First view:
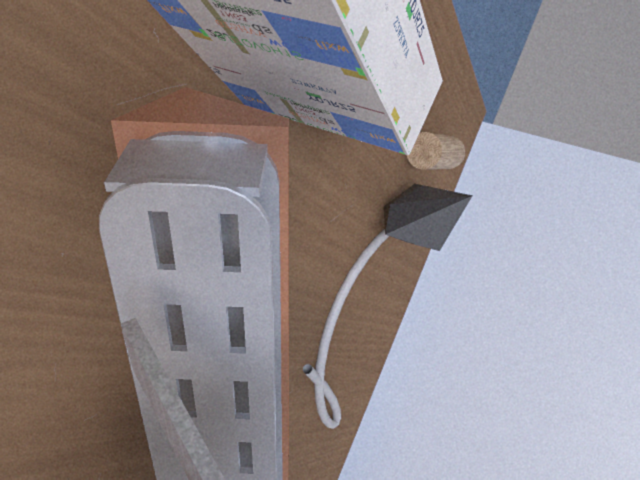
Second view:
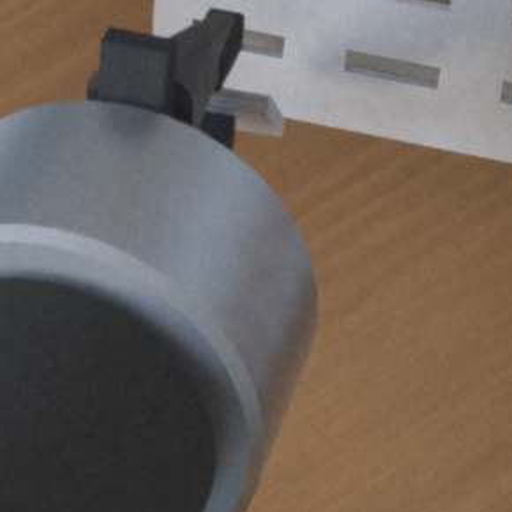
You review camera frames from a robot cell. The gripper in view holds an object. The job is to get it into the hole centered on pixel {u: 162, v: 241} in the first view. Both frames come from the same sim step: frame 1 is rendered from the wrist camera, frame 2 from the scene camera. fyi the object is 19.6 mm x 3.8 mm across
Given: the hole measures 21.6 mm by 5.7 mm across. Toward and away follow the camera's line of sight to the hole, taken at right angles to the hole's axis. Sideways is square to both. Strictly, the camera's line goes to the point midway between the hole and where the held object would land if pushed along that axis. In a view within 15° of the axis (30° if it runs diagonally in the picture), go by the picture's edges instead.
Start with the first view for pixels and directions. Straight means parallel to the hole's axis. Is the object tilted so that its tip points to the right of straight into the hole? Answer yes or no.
no

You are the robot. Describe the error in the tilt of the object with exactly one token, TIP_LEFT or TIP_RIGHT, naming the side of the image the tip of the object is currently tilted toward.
TIP_LEFT

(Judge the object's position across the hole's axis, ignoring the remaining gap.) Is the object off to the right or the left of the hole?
It's off to the right.

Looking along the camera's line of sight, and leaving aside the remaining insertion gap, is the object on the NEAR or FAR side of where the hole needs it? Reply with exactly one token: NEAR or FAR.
FAR

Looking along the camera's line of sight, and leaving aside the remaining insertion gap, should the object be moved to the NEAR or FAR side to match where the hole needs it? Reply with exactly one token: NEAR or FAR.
NEAR
